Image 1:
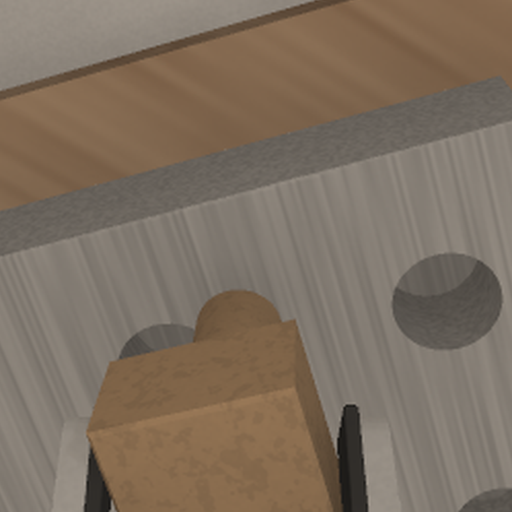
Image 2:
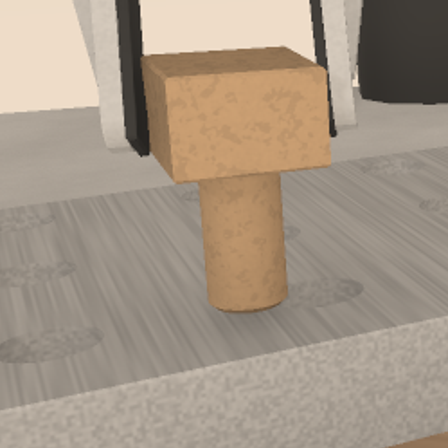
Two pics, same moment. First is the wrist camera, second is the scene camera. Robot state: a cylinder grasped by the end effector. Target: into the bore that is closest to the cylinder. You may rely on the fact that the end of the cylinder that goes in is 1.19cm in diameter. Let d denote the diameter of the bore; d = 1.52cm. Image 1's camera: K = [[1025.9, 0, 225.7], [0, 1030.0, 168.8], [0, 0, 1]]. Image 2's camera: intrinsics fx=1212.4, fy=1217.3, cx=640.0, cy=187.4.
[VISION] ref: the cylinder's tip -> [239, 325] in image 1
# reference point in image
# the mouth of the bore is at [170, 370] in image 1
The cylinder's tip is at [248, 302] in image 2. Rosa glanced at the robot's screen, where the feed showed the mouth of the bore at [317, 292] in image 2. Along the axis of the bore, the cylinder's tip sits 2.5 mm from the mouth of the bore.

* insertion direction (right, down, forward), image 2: [0.03, 0.97, 0.25]
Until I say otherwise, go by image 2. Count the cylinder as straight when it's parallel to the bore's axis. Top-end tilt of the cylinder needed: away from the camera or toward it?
The top end needs tilting 1.7° away from the camera.
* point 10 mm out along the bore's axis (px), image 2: [311, 234]
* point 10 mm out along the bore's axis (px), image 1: [164, 411]
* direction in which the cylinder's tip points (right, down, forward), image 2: [-0.01, 0.96, 0.26]
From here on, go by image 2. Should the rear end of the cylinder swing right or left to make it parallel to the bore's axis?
left
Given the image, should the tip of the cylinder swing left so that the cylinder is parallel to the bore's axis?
no
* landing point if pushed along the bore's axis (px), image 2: [250, 316]
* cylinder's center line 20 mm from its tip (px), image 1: [230, 406]
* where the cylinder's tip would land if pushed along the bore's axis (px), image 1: [239, 316]
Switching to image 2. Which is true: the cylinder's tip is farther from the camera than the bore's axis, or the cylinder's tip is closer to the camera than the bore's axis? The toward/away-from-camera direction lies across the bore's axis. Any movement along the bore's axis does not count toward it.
closer
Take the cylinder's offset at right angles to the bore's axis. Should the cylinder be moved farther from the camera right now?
Yes
